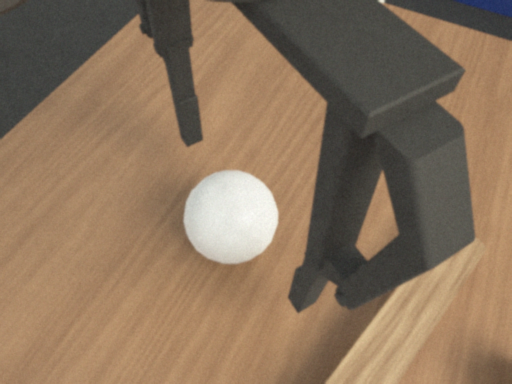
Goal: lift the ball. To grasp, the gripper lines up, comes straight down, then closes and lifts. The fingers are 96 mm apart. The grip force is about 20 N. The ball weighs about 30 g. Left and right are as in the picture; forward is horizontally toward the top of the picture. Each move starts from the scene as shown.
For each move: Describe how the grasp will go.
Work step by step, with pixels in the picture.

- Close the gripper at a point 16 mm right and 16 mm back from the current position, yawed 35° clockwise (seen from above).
Open fingertips: (271, 346) and (277, 158)
Their height above the table: 27 mm
Way in: clear.
The fingers overlap it by 11 mm from their tips.
They only catch its edge, so the first finger pushes it aside.
Answer: A finger catches its edge, and pushes it aside.

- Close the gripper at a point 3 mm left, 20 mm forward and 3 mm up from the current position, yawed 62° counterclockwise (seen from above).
Open fingertips: (138, 176) and (328, 170)
Their height above the table: 31 mm
Way in: clear.
The fingers overlap it by 9 mm from their tips.
They meet a corner or a slope.
That's too steep for friction to hold.
Answer: It slips out as the fingers close.

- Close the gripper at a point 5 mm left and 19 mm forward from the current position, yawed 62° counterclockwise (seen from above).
Open fingertips: (137, 182) and (325, 176)
Their height above the table: 27 mm
Way in: clear.
The fingers overlap it by 13 mm from their tips.
They only catch its edge, so the first finger pushes it aside.
Answer: A finger catches its edge, and pushes it aside.

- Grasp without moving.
Open fingertips: (195, 144) and (296, 291)
Their height above the table: 28 mm
Way in: clear.
The fingers overlap it by 18 mm from their tips.
Width at the pads: 44 mm
Once gripped, the pads press on it about 10° from head-on.
Weight: about 30 g
Center of mass: (231, 216), 5 mm horizontally from the middle of where it's gripped
The pads can hold that.
Answer: It's held firmly, and lifts cleanly.

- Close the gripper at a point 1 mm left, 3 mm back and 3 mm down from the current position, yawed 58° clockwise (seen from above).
Open fingertips: (188, 304) and (279, 149)
Their height above the table: 25 mm
Way in: clear.
The fingers overlap it by 21 mm from their tips.
Width at the pads: 45 mm
Once gripped, the pads press on it about 10° from head-on.
Weight: about 30 g
Center of mass: (231, 216), 5 mm horizontally from the middle of where it's gripped
The pads can hold that.
Answer: It's held firmly, and lifts cleanly.

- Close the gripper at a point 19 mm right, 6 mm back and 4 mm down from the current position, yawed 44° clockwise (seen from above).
Open fingertips: (259, 322) and (295, 150)
Their height above the table: 23 mm
Way in: clear.
The fingers overlap it by 11 mm from their tips.
They only catch its edge, so the first finger pushes it aside.
Answer: A finger catches its edge, and pushes it aside.

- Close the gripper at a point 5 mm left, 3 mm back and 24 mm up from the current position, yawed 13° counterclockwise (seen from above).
Open fingertips: (160, 127) and (312, 260)
Their height above the table: 52 mm
Way in: clear.
Between the pads: nothing. They close 6 mm short of it.
Answer: The fingers miss it, and close on air.

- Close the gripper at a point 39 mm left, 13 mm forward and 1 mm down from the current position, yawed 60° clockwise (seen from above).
Open fingertips: (102, 265) and (215, 126)
Their height above the table: 27 mm
Way in: clear.
Between the pads: nothing. They close 9 mm to the side of it.
Answer: The fingers miss it, and close on air.
